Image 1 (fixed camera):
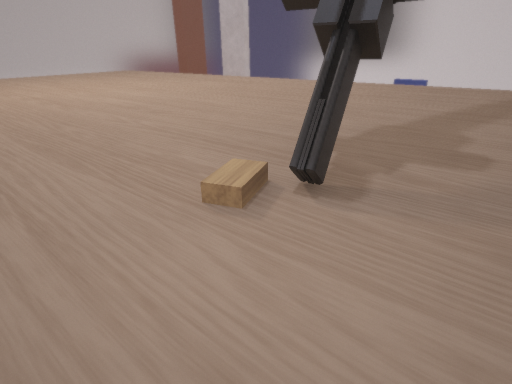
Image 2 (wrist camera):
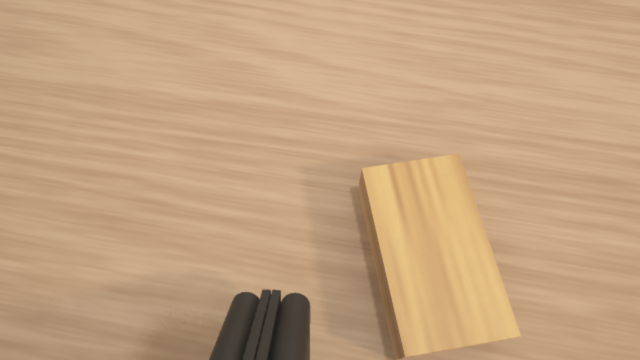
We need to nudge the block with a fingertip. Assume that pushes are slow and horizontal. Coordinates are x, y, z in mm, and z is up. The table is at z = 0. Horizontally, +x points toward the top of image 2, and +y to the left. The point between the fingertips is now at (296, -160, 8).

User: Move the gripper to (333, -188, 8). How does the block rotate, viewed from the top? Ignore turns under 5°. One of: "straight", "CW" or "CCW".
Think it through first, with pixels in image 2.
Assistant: The push goes from (272, 339) to (397, 175).
In image 2, it goes mostly up.
The center of mass is at (428, 252).
The push's line passes left of the center of mass.
Pushing up, left of the center of mass, turns it clockwise.
Answer: CW
